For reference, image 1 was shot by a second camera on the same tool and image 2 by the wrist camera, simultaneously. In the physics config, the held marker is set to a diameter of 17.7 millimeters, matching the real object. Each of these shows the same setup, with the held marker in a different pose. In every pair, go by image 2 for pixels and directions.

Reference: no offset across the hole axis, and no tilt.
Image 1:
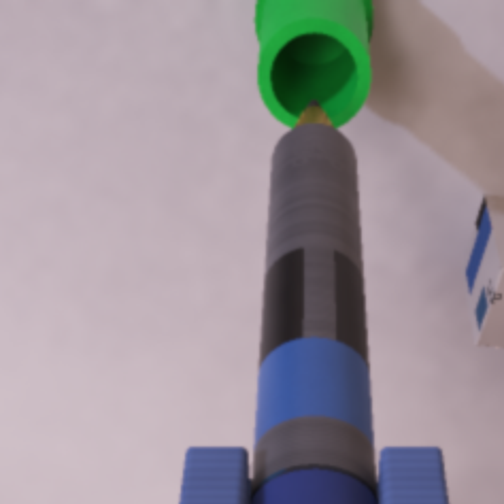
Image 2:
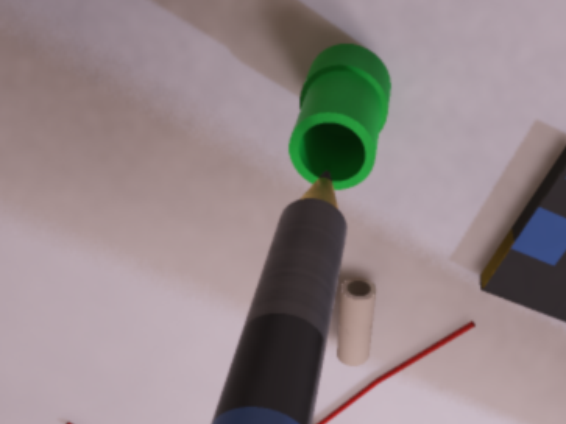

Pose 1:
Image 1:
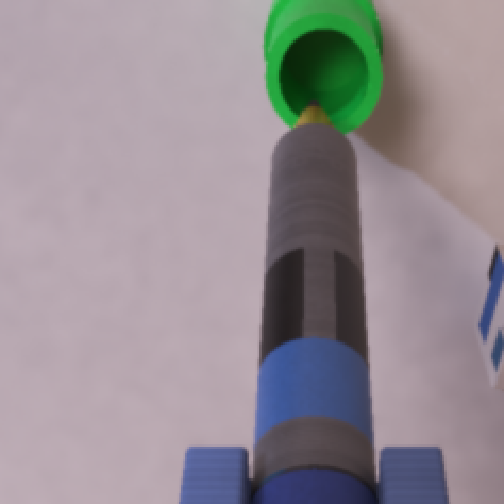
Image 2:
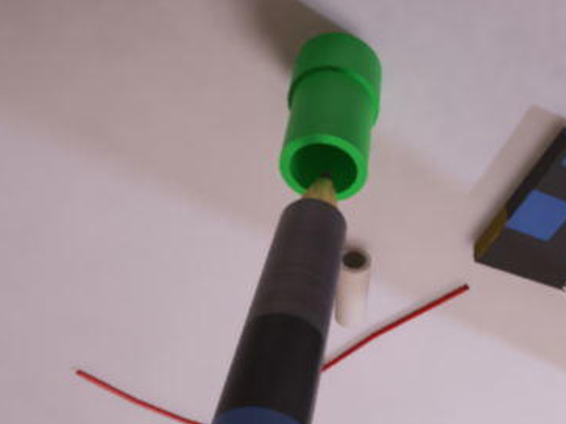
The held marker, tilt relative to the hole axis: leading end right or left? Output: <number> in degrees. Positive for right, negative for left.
3

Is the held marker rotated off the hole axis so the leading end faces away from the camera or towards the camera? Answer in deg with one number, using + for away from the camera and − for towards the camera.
11

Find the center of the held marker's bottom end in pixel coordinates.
[327, 173]

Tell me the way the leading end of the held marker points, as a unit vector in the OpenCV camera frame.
[-0.01, -0.60, 0.80]

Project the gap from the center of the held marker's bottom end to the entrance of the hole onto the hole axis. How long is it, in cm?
0.63 cm

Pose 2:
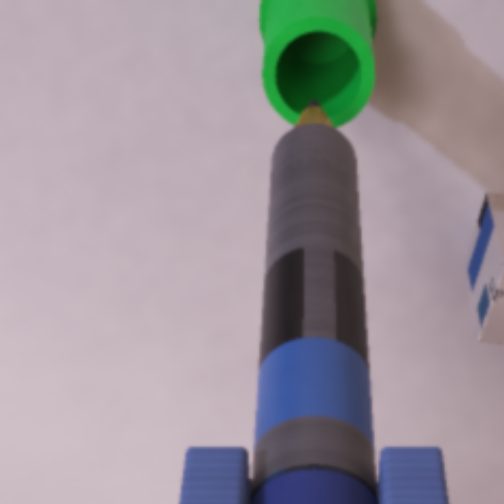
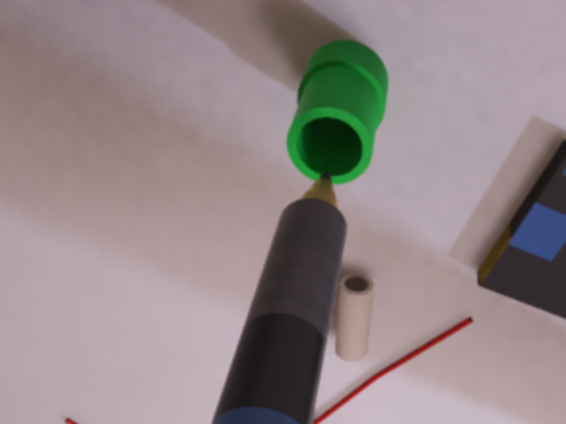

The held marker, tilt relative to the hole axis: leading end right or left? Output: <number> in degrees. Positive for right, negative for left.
0

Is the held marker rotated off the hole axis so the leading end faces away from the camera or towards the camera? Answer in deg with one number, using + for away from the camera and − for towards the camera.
0

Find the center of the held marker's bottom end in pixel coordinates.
[327, 173]

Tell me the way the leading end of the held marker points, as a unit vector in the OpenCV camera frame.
[-0.01, -0.60, 0.80]

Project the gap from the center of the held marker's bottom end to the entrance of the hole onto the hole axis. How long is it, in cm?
1.52 cm
